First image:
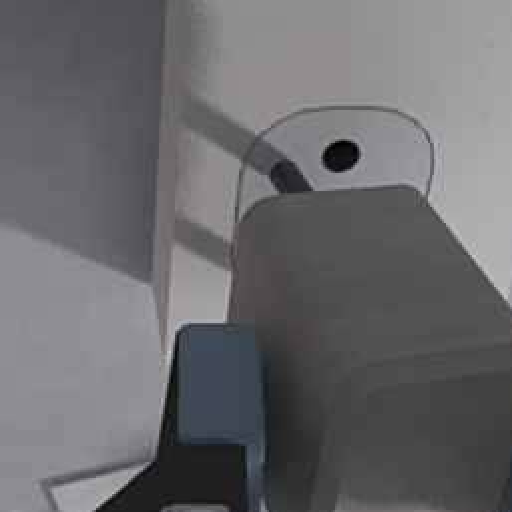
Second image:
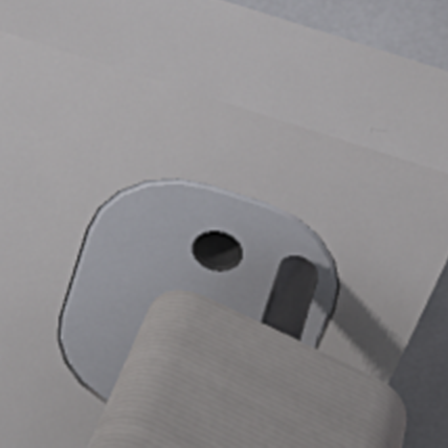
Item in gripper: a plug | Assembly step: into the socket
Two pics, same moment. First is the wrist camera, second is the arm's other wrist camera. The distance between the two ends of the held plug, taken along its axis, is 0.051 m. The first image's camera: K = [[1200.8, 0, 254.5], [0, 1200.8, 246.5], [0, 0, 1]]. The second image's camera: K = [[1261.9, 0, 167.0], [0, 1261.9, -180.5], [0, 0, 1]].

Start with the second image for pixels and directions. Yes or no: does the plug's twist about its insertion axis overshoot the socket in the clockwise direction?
Yes

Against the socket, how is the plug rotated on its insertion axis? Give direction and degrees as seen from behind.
Clockwise 2°

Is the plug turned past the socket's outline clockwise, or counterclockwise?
clockwise

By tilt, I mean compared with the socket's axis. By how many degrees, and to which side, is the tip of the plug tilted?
9° to the right

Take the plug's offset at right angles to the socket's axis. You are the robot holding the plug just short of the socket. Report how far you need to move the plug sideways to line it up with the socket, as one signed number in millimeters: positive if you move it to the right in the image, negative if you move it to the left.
-9 mm

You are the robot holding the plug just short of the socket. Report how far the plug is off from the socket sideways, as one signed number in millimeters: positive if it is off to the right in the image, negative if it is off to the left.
+9 mm

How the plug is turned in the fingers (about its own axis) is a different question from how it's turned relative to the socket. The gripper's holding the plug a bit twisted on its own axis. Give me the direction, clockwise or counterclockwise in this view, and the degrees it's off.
Clockwise, 5°

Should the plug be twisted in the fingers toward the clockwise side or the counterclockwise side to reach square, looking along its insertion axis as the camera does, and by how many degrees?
the counterclockwise side, 5 degrees
